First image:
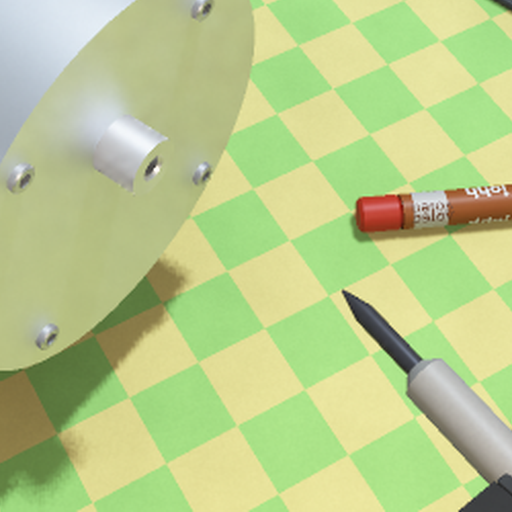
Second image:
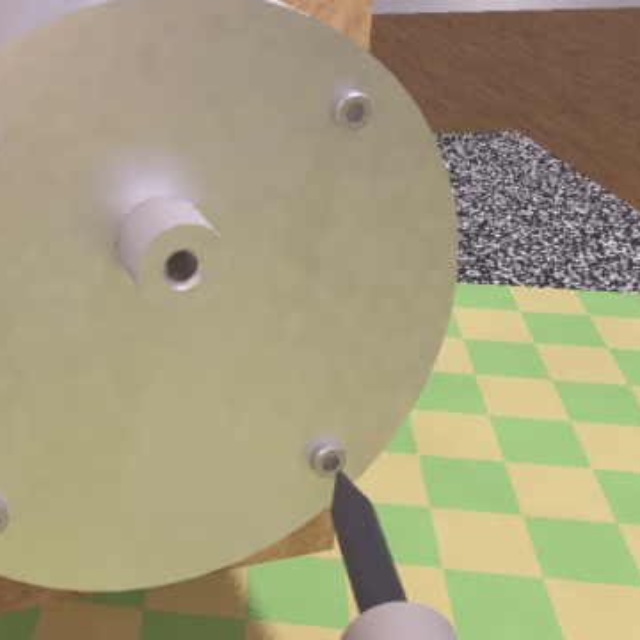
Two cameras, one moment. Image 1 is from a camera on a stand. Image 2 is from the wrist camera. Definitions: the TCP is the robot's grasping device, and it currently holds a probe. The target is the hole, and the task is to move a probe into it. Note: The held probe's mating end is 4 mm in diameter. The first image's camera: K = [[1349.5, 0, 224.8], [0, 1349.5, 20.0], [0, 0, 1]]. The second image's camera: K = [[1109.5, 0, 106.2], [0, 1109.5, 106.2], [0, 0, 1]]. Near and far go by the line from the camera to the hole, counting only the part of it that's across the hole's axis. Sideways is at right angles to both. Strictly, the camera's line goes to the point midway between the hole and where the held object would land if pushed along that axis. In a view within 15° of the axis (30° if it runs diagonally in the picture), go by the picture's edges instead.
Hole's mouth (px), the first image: (153, 168)
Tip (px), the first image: (342, 290)
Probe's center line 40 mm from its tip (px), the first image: (499, 456)
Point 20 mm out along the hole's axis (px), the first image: (234, 220)
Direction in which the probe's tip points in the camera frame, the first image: [-0.61, -0.59, 0.53]
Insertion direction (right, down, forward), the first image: [-0.80, -0.45, 0.40]
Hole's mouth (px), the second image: (183, 268)
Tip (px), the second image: (339, 472)
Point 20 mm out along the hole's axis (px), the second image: (240, 342)
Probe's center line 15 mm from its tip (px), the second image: (376, 585)
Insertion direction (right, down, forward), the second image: [-0.26, -0.28, 0.92]
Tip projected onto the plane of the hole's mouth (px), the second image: (184, 272)
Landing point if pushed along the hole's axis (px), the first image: (154, 169)
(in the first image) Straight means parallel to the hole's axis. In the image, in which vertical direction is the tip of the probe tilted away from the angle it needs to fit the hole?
Up
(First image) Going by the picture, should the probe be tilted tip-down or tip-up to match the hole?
tip-down
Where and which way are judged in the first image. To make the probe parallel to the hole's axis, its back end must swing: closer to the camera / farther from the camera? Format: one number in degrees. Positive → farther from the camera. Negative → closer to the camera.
7
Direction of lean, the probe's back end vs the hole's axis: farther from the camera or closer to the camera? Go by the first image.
Closer
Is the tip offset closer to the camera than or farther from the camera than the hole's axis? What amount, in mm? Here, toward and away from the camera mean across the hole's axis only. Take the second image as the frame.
Farther, 1 mm
